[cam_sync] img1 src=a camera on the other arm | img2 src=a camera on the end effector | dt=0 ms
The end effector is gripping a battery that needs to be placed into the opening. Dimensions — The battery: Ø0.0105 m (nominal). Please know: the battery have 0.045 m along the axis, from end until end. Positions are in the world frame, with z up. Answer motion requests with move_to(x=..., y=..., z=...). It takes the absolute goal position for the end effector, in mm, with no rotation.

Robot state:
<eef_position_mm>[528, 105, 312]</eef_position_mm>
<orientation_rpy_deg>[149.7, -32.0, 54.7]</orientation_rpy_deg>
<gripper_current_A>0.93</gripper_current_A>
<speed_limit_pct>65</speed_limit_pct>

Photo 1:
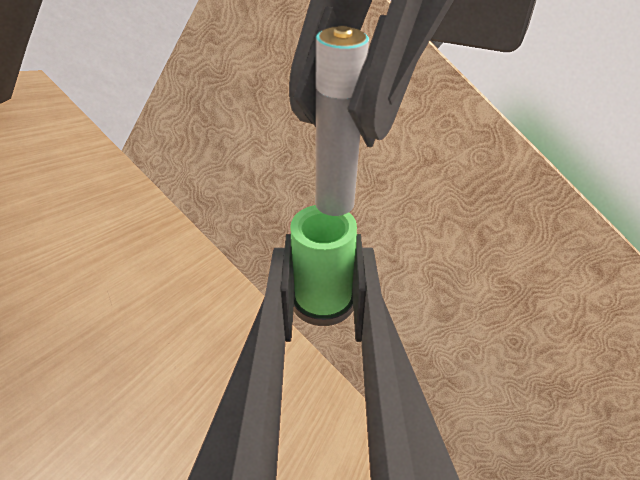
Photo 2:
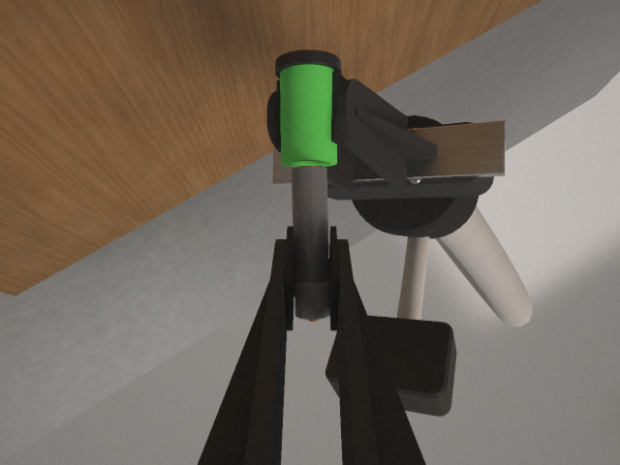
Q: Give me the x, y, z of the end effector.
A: [528, 105, 312]
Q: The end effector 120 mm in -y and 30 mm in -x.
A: move_to(x=498, y=-15, z=312)
